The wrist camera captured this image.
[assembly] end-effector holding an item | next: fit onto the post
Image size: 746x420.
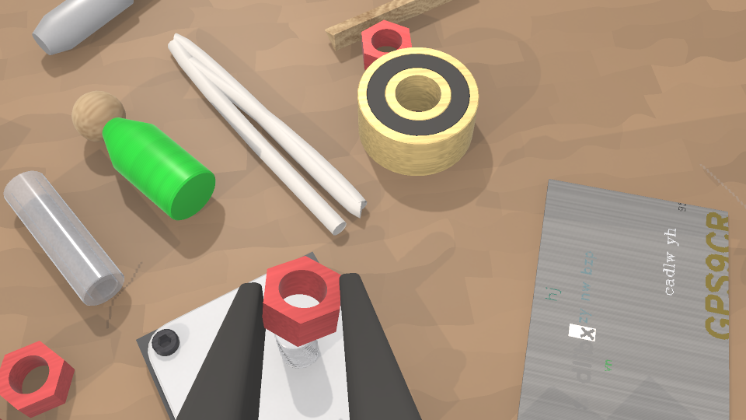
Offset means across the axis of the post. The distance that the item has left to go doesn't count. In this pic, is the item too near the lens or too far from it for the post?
Too near
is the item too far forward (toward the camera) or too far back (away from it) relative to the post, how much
too far forward, 3 mm
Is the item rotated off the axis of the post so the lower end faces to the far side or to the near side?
Near side
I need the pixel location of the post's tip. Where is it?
[294, 329]
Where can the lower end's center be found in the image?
[300, 312]
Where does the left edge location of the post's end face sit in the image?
[274, 335]
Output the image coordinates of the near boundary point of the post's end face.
[298, 348]
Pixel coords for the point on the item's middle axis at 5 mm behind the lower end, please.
[301, 298]
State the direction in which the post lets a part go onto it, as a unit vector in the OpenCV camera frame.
[0.00, 0.49, 0.87]
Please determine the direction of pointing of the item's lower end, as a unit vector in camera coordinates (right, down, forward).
[-0.14, 0.70, 0.70]
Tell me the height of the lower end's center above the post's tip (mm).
16 mm
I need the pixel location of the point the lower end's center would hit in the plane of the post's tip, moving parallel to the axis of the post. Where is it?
[306, 338]
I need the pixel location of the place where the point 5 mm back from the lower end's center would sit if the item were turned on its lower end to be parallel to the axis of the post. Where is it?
[298, 304]
